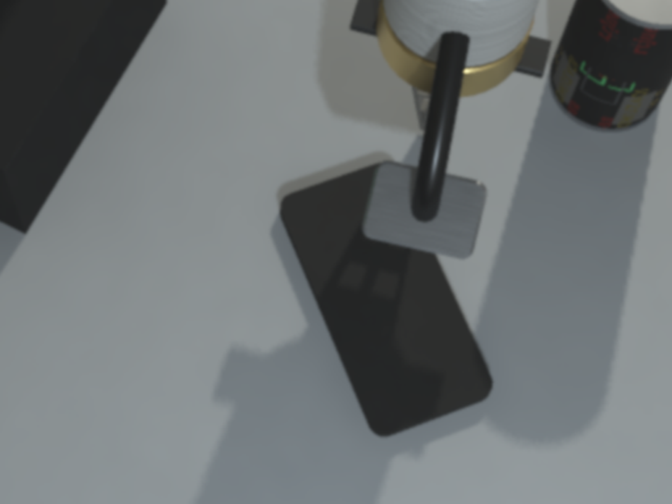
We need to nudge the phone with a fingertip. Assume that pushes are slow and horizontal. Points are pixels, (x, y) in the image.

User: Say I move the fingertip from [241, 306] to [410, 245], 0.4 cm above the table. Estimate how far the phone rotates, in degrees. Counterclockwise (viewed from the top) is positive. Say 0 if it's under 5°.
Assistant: -39

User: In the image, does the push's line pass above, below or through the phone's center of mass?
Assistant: Above it

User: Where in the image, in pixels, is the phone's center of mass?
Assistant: [383, 295]

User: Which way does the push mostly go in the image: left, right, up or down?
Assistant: right
